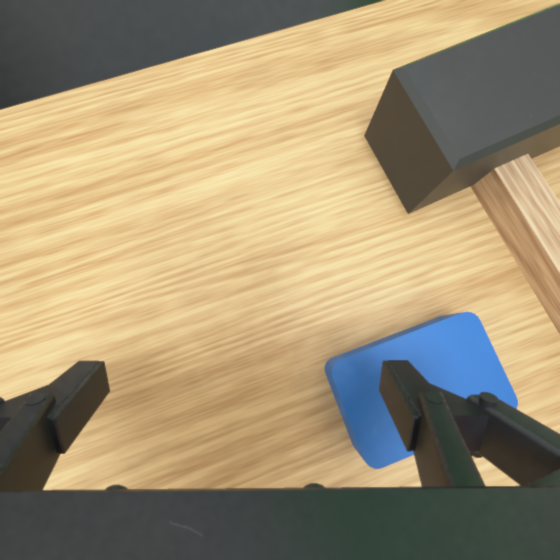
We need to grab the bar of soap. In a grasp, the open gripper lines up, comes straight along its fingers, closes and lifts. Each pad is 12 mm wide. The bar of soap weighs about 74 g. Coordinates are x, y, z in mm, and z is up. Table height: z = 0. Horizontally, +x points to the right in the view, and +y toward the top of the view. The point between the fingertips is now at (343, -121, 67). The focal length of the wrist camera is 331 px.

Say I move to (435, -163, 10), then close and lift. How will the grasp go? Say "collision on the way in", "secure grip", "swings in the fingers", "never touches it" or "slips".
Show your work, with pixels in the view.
Open fingertips: (343, 450) and (531, 449)
Their height above the table: 10 mm
Way in: clear.
The fingers overlap it by 13 mm from their tips.
They meet a corner or a slope.
That's too steep for friction to hold.
Answer: slips

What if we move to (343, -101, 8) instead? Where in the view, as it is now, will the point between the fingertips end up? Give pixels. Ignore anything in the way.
(255, 325)

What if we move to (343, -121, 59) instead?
(247, 373)

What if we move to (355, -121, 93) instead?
(279, 385)

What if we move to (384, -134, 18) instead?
(337, 392)

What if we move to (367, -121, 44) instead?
(307, 370)

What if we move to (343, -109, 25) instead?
(253, 339)

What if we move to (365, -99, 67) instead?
(306, 311)
